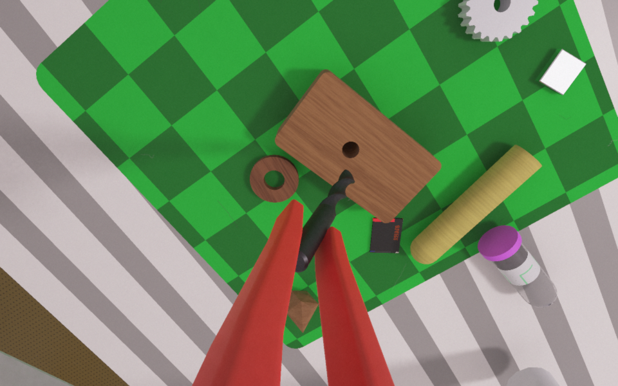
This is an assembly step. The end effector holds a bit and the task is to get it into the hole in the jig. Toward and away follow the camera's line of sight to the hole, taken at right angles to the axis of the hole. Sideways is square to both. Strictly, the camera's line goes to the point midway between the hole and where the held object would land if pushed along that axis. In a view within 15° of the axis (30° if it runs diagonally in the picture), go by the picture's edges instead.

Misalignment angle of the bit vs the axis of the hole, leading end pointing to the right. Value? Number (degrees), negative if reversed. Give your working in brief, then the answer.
Leading end at (349, 176)
50 mm back along its center line: (326, 211)
If it were straight, that would be at (360, 215)
The difference has a component of 30.5 px to the left
At about 2.25 px/mm, that's 30.5 / 2.25 = 13.6 mm
Its rear end leans asin(13.6 / 50) = 16° that way, so its leading end points to the right
Final answer: 16
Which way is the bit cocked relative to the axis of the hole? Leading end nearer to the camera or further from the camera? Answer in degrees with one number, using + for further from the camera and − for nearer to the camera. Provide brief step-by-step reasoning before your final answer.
Leading end at (349, 176)
50 mm back along its center line: (326, 211)
If it were straight, that would be at (360, 215)
The difference has a component of 11.8 px nearer to the camera
At about 2.03 px/mm, that's 11.8 / 2.03 = 5.8 mm
Its rear end leans asin(5.8 / 50) = 7° that way, so its leading end points further from the camera
Final answer: 7
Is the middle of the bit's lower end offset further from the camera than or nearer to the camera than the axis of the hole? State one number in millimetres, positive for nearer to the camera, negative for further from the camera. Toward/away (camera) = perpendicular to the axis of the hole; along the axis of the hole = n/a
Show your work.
Leading end at (349, 176), hole at (350, 149)
Gap along the axis ≈ 44.5 mm
Pushed straight in, it lands at (342, 154)
Its miss has a component of 1.2 px further from the camera
Scale that way ≈ 1.41 px/mm
Offset = 1.2 / 1.41 = 0.9 mm
Final answer: -0.9
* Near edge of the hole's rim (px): (348, 141)
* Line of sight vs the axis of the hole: 17°
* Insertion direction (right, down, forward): [0.00, -0.38, 0.92]
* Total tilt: 17°
